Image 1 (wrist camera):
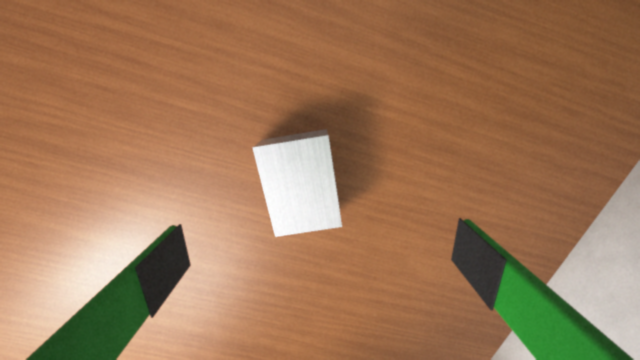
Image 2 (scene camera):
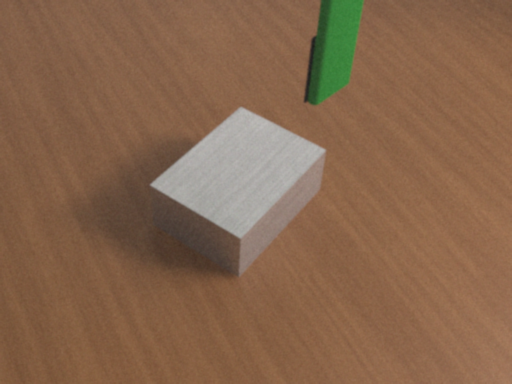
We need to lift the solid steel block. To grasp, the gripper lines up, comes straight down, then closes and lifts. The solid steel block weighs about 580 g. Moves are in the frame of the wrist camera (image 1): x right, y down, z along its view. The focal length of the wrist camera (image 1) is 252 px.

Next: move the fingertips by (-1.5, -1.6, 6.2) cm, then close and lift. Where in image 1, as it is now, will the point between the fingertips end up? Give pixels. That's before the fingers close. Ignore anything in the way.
(297, 192)

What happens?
The fingers miss it, and close on air.

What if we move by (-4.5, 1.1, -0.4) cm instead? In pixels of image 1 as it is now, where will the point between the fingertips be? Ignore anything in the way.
(198, 275)

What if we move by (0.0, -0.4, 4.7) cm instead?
(320, 215)

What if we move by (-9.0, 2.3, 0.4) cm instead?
(97, 297)

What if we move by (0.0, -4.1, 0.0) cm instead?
(320, 137)
